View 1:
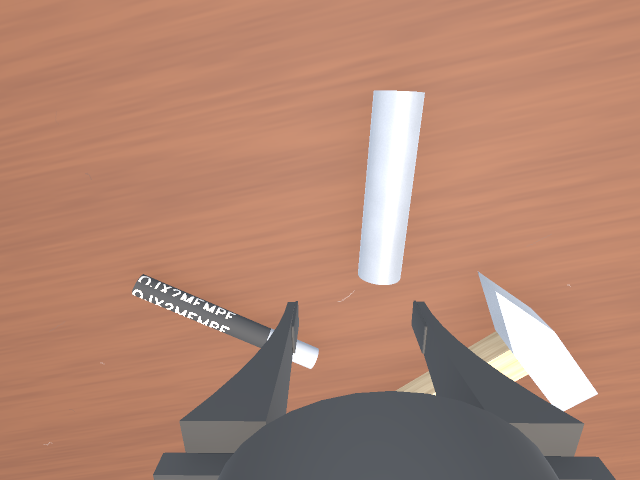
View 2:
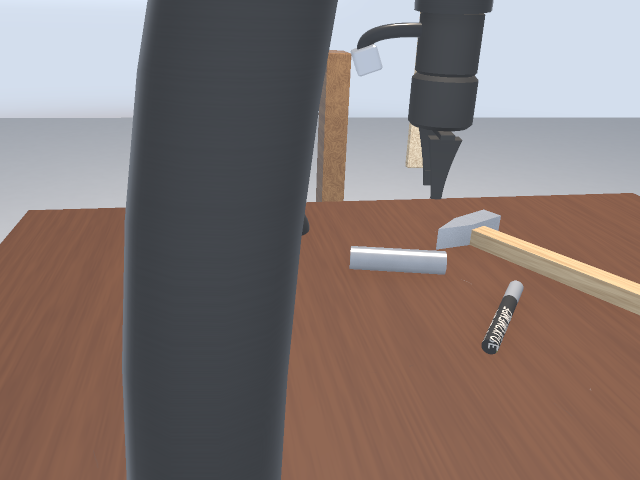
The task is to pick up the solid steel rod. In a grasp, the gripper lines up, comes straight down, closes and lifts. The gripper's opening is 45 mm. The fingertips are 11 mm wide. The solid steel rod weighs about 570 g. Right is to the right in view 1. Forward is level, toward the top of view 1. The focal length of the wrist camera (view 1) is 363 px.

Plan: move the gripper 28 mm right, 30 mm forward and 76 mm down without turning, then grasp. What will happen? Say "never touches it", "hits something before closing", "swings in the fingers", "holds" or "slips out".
never touches it

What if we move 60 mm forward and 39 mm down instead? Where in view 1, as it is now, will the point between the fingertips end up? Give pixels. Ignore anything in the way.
[353, 147]

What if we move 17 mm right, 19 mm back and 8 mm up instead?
[398, 365]

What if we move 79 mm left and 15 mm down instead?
[174, 291]

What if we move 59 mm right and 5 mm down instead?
[498, 307]
